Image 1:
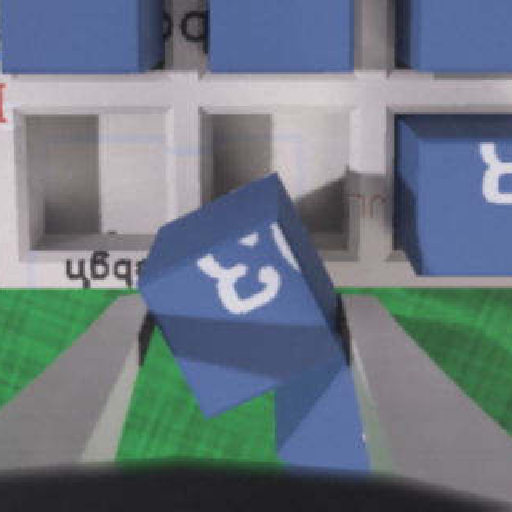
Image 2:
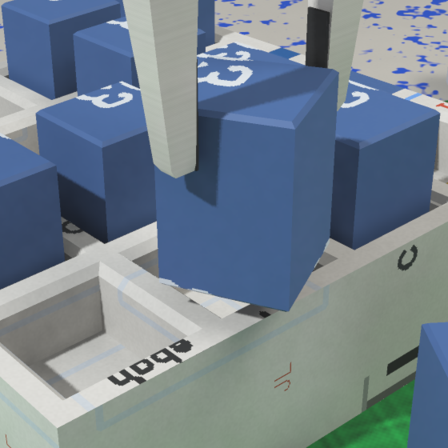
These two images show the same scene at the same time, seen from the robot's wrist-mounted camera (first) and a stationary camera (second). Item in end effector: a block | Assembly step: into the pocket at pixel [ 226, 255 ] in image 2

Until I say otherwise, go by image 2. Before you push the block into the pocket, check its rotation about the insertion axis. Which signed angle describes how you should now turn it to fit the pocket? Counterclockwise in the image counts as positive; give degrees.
-26°
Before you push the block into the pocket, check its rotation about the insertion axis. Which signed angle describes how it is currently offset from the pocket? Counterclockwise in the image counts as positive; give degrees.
+26°
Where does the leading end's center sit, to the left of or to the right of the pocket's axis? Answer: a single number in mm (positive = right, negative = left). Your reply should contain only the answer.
4.1
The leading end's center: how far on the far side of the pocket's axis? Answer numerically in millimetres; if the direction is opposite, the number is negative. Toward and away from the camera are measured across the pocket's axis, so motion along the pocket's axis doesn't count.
-14.2
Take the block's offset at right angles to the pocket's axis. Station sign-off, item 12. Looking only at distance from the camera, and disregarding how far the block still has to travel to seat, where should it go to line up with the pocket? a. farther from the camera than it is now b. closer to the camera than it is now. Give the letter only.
a
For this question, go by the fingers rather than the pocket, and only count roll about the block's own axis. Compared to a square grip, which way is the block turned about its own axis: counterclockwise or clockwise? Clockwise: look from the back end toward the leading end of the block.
counterclockwise
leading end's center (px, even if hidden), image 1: (247, 254)
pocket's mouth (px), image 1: (279, 184)
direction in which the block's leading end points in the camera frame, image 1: [0.02, -0.13, 0.99]
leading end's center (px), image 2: (245, 266)
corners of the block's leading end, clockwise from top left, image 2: (211, 226), (323, 247), (285, 311), (165, 284)
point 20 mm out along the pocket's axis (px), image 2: (226, 174)
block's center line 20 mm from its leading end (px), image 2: (246, 178)
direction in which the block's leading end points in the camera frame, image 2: [0.08, 0.86, 0.50]
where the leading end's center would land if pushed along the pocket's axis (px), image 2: (245, 292)
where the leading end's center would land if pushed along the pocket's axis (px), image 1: (247, 245)
